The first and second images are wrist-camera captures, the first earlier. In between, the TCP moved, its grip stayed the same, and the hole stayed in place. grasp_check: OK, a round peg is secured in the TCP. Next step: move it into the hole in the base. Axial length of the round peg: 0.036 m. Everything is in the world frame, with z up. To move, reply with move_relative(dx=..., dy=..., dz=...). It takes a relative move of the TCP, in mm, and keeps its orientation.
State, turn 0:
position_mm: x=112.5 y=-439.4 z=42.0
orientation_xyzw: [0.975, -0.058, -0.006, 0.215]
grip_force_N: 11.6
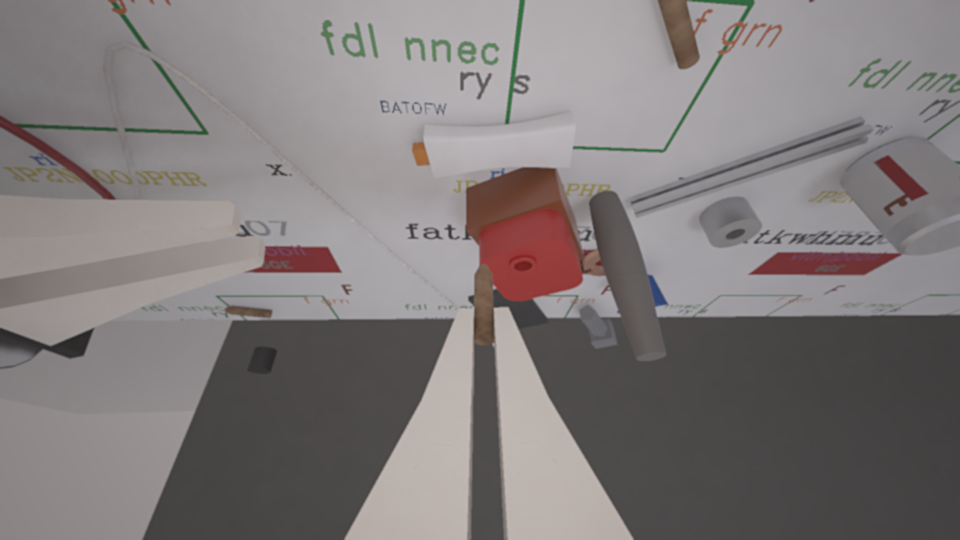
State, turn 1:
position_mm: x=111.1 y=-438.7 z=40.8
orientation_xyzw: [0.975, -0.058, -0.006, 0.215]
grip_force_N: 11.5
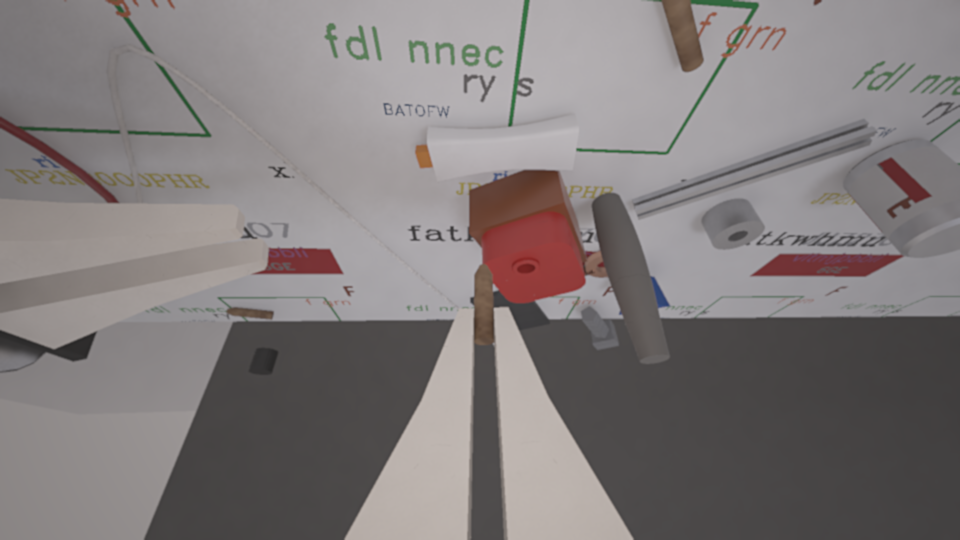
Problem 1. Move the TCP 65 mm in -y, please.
move_relative(dx=0.0, dy=-65.0, dz=0.0)

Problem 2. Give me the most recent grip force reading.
11.5 N
